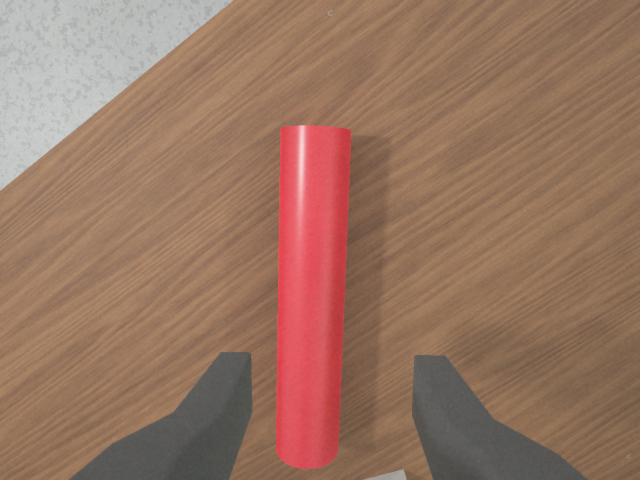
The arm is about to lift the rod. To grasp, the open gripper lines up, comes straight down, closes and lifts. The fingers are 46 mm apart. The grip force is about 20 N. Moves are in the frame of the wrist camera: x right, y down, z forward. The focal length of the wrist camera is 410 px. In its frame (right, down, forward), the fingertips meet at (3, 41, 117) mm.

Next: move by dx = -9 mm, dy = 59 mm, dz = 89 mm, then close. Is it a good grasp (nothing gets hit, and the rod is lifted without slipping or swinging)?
Yes

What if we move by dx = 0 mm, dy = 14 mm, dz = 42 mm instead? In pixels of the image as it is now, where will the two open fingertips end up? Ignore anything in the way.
(269, 382) and (388, 384)

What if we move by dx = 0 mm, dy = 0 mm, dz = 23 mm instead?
(263, 359) and (397, 361)

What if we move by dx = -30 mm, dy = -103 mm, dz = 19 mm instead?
(169, 54) and (307, 53)

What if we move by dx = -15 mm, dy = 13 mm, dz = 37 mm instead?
(228, 385) and (350, 387)
